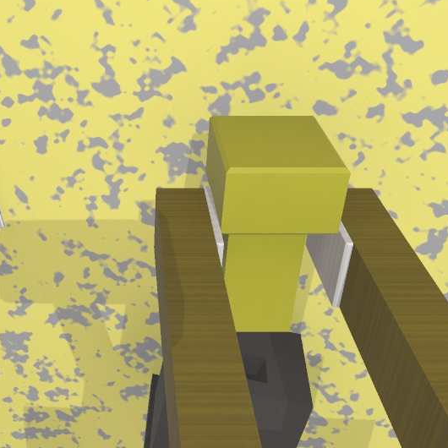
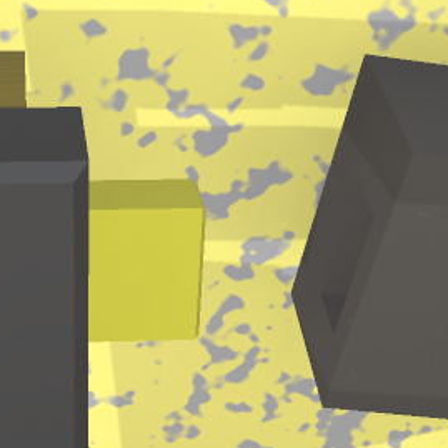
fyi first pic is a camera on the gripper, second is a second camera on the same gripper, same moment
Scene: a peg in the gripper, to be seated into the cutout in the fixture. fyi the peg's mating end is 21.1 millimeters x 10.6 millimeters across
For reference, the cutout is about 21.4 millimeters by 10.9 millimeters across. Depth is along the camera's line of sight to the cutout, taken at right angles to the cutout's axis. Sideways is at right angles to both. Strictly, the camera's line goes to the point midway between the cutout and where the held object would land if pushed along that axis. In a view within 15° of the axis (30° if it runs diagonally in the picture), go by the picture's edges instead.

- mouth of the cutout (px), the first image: [234, 363]
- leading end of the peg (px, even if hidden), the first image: [250, 320]
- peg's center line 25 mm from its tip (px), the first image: [259, 256]
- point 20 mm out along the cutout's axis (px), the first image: [248, 318]
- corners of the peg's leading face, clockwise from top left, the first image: [215, 308], [279, 308], [286, 331], [220, 331]
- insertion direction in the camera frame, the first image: [-0.14, 0.88, 0.45]
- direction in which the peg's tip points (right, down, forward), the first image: [0.00, 0.89, 0.46]
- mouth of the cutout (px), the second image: [345, 258]
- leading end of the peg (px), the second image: [198, 259]
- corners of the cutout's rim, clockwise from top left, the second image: [358, 179], [374, 217], [333, 334], [320, 293]
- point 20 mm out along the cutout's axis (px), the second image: [218, 243]
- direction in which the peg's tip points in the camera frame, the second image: [1.00, -0.02, 0.08]
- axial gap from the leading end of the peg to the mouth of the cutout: 23.5 mm
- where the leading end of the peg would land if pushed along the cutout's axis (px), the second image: [350, 276]
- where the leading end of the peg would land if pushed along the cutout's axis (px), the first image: [233, 373]

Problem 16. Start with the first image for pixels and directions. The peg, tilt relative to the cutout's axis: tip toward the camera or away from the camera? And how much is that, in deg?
3.5° away

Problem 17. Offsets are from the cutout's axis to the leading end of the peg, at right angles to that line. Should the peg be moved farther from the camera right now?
Yes

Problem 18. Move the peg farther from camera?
Yes

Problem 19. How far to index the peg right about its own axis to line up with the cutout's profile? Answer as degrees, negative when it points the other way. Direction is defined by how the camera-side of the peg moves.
-8.1

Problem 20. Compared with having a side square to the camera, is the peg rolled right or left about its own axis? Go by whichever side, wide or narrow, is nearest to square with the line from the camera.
right

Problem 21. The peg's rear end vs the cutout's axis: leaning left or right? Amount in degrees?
7.1° left

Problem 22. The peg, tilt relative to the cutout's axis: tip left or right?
right

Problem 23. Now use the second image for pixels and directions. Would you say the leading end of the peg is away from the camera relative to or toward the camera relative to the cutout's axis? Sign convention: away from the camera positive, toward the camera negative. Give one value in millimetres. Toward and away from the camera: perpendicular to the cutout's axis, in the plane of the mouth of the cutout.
-3.3
